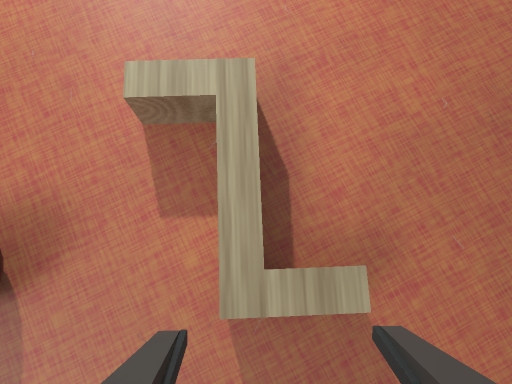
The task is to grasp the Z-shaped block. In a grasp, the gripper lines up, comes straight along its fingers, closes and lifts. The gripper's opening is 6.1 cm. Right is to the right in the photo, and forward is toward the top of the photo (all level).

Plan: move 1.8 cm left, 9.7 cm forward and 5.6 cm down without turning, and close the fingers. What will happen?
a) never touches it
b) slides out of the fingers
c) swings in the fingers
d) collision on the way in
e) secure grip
e
